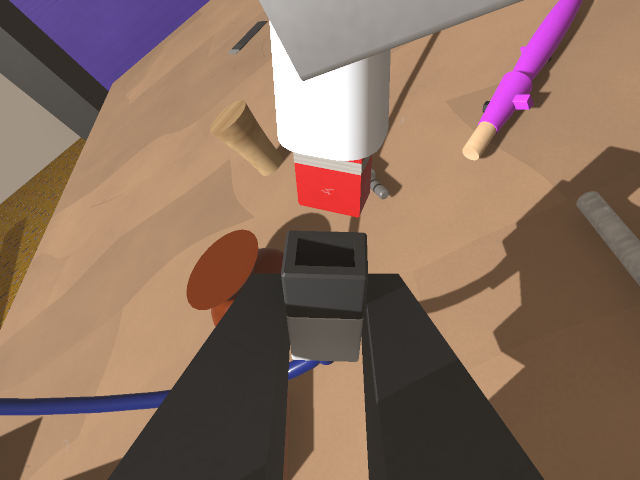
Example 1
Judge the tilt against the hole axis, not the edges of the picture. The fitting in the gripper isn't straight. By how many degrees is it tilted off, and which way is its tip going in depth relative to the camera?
2°, tip toward the camera
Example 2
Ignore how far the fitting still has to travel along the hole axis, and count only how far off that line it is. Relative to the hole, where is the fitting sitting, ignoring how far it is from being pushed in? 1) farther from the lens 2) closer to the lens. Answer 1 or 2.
2
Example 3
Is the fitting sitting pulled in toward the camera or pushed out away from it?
Pulled in toward the camera, 2.0 mm.
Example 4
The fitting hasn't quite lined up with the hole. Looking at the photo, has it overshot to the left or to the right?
It has overshot to the right.
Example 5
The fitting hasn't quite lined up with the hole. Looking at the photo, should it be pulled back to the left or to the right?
It should be pulled back to the left.
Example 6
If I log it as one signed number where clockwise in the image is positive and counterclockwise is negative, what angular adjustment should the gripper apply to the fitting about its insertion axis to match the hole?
-17°
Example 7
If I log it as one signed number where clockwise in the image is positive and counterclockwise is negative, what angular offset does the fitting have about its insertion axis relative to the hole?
17°
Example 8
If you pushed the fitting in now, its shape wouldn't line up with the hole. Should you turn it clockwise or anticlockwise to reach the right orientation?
Turn it anticlockwise.
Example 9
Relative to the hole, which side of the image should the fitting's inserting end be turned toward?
Left
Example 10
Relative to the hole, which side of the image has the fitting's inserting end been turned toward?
Right
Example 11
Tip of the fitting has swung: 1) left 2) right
2
